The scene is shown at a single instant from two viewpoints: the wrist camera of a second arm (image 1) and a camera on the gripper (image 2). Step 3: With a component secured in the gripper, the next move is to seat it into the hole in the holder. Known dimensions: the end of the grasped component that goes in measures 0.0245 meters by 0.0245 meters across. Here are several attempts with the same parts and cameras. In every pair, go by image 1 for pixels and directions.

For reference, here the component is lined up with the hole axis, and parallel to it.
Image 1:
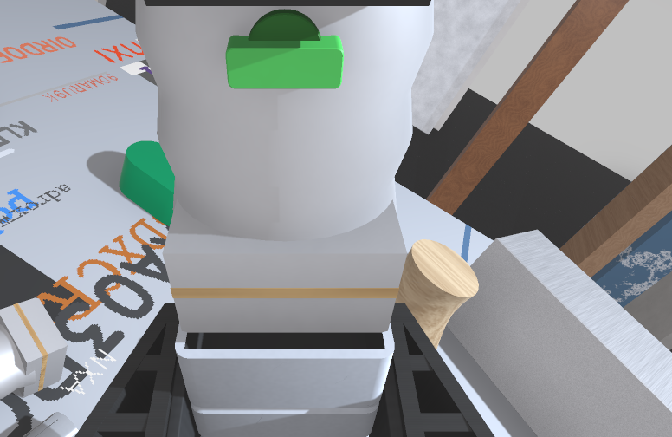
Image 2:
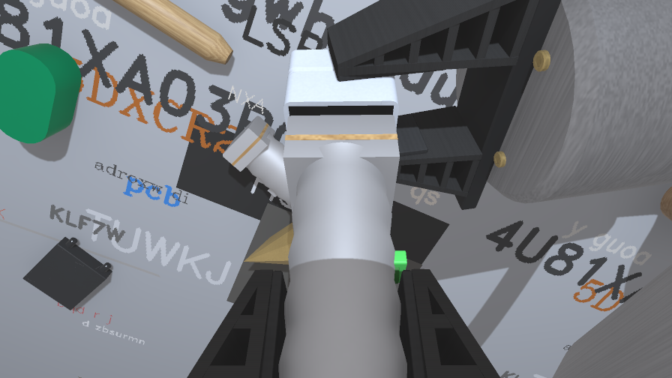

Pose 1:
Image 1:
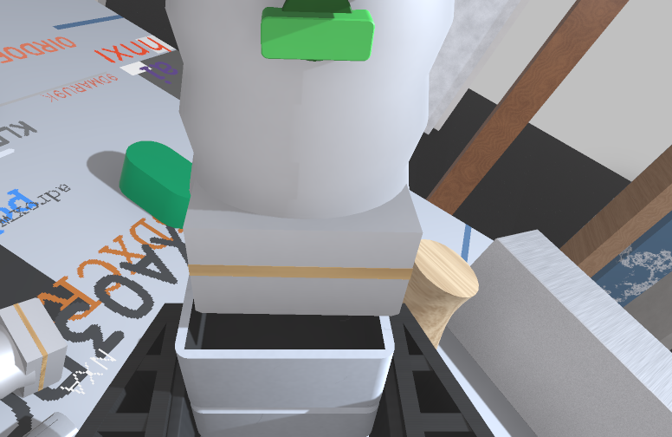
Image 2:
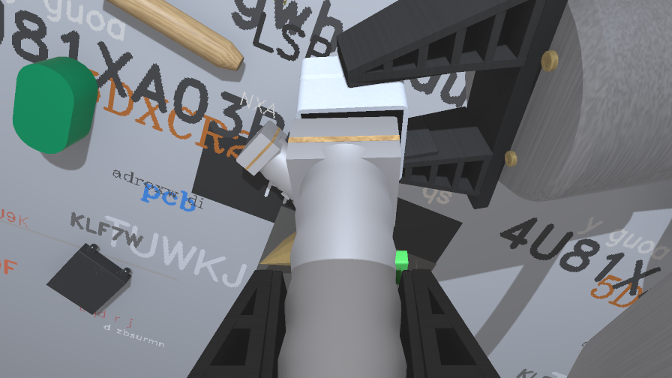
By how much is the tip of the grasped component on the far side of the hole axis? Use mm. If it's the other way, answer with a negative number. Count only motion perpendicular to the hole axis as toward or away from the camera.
2
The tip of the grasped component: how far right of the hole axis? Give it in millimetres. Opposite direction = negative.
1
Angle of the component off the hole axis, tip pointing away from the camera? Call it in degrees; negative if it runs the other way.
-1
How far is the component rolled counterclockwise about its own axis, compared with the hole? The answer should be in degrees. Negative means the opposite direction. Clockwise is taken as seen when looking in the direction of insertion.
0
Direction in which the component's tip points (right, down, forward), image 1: [-0.03, 0.76, 0.65]

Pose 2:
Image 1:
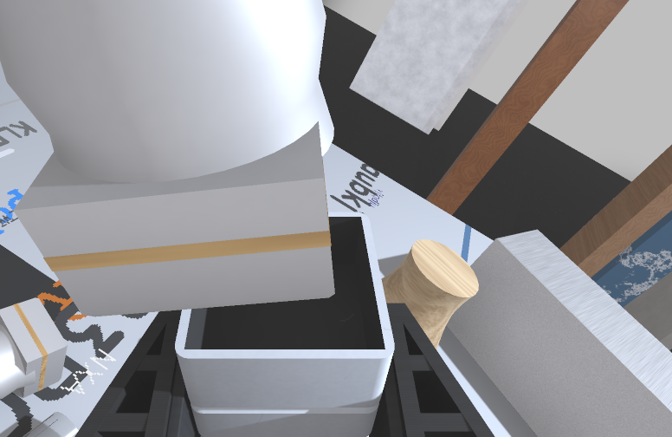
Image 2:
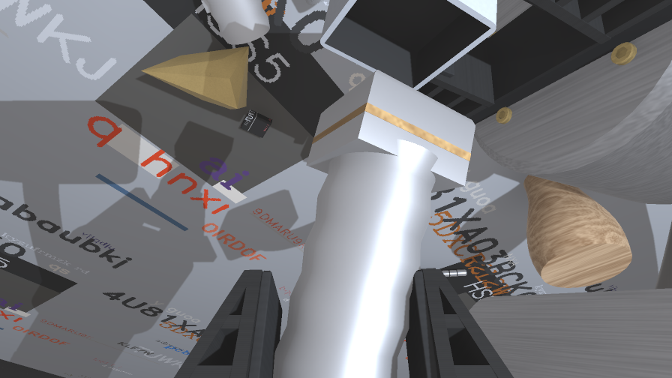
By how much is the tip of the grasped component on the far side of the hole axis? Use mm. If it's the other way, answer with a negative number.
-4
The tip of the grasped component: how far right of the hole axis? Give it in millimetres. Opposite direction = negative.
-8
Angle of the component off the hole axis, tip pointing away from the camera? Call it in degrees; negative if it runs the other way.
-2
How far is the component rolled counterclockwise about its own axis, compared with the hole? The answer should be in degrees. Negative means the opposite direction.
0
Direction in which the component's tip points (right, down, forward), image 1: [0.13, 0.75, 0.65]

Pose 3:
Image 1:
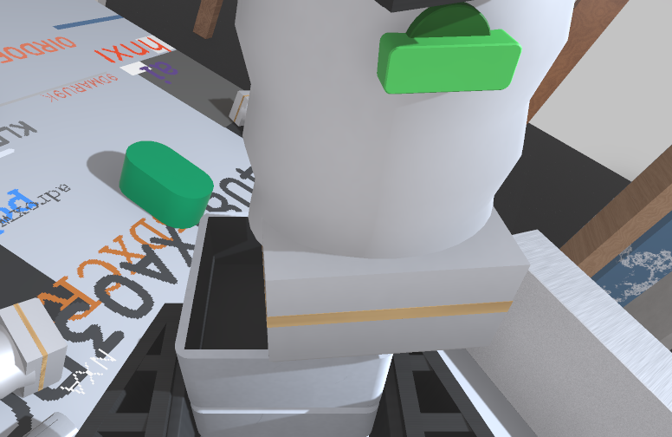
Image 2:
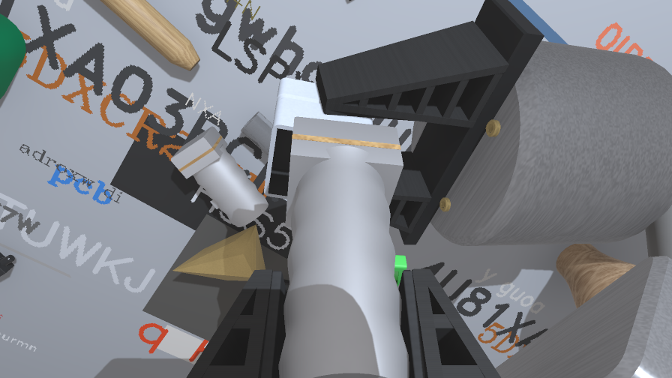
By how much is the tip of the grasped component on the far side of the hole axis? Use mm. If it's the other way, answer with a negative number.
-3
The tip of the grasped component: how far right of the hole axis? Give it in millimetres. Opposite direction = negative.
10
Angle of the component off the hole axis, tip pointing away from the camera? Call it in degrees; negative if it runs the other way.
0
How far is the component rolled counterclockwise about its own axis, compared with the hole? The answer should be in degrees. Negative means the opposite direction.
5
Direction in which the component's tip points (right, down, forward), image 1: [0.00, 0.74, 0.67]
